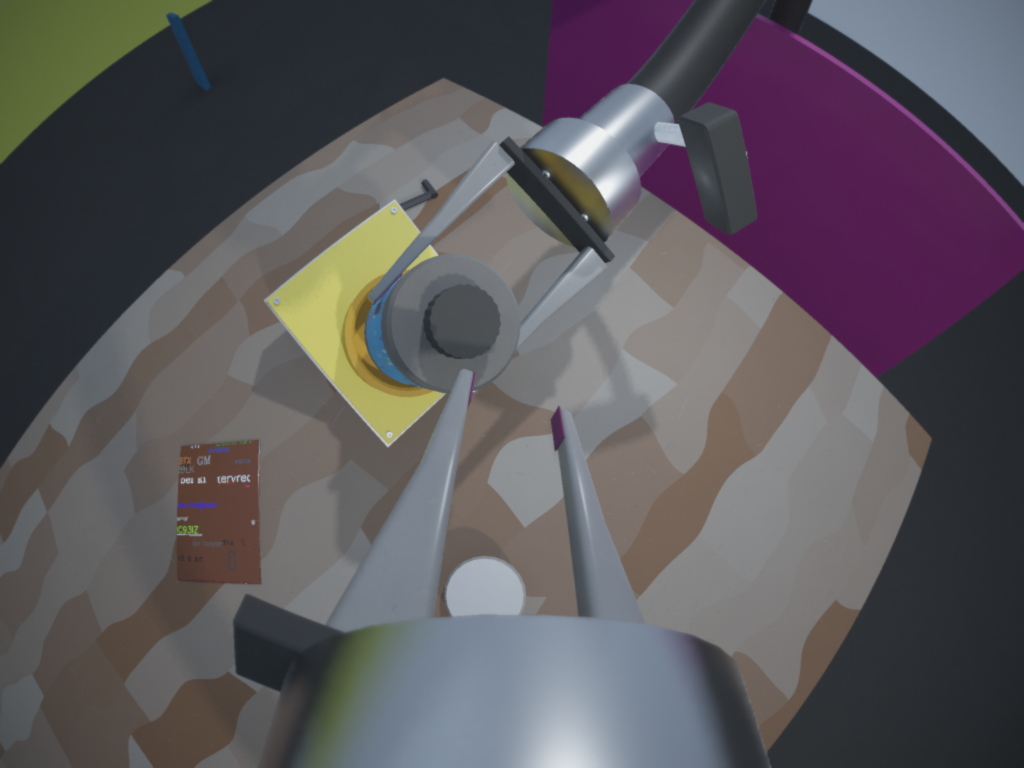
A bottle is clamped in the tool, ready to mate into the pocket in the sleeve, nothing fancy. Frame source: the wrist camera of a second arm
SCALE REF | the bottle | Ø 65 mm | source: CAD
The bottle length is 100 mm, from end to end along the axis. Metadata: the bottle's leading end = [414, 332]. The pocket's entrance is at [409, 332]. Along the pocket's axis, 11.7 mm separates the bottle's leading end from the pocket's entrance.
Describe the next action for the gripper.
It's lined up and straight, so slide it straight in.
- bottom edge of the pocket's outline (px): [409, 387]
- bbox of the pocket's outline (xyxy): [354, 278, 460, 387]
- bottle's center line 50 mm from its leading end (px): [435, 328]
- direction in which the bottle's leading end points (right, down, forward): [-0.42, -0.05, 0.91]
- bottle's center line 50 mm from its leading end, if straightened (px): [435, 327]
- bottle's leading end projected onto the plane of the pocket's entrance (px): [410, 333]
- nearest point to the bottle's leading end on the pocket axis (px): [412, 331]
